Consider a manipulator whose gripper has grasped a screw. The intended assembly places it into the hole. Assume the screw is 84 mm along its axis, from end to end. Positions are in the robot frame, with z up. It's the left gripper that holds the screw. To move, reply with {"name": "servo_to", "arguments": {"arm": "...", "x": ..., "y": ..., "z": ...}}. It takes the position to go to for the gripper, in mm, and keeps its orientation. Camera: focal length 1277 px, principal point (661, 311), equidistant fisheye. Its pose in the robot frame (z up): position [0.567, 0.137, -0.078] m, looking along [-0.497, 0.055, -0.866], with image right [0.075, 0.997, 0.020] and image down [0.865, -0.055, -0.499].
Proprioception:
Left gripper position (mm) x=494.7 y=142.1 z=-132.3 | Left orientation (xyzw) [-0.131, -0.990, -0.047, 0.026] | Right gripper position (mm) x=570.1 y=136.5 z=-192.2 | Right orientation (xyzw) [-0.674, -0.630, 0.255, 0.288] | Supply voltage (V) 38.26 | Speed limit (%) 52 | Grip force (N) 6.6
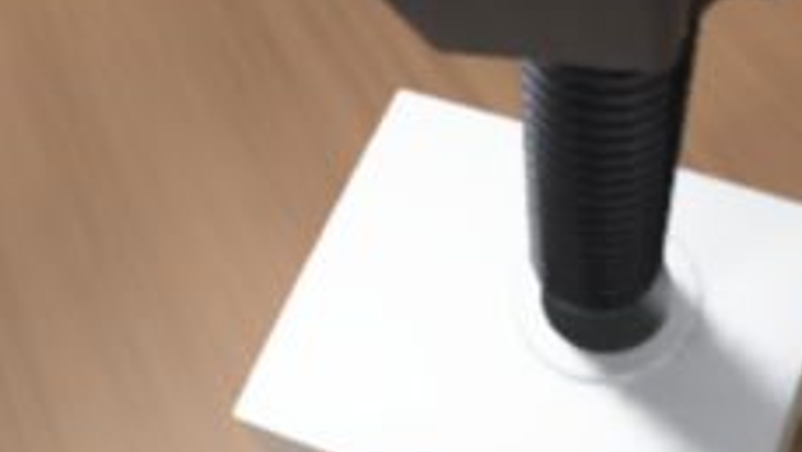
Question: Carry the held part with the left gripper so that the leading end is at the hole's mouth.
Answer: {"name": "servo_to", "arguments": {"arm": "left", "x": 494.3, "y": 143.2, "z": -141.1}}

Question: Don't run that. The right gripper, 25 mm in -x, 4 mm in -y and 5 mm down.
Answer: {"name": "servo_to", "arguments": {"arm": "right", "x": 545.1, "y": 132.5, "z": -197.2}}
